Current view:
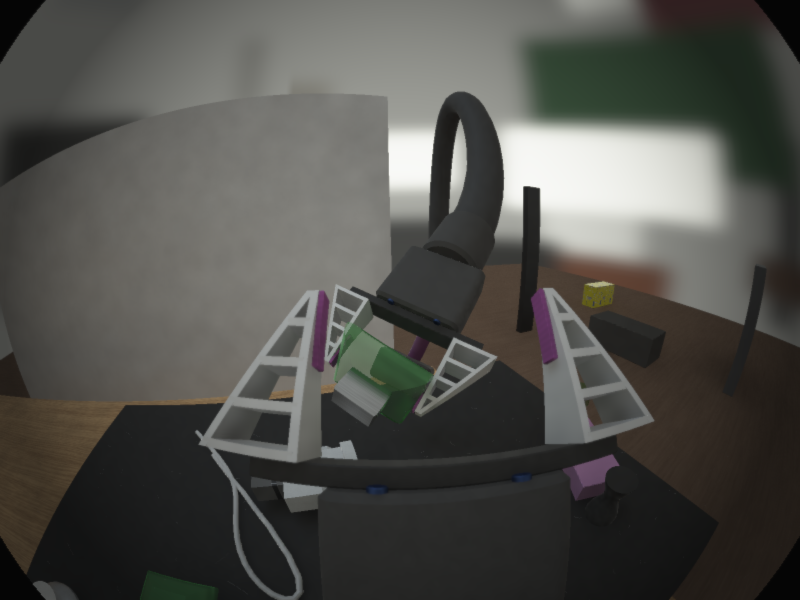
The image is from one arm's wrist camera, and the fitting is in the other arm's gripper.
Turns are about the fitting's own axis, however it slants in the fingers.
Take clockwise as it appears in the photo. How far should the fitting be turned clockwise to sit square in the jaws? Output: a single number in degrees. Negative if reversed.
-11
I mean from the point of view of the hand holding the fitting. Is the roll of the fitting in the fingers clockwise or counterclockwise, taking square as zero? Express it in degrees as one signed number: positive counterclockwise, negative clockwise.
11
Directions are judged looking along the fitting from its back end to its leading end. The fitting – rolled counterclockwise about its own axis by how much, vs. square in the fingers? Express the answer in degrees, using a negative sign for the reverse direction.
11
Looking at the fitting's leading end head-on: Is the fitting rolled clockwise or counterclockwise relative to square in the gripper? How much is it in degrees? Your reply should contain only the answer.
clockwise, 11°
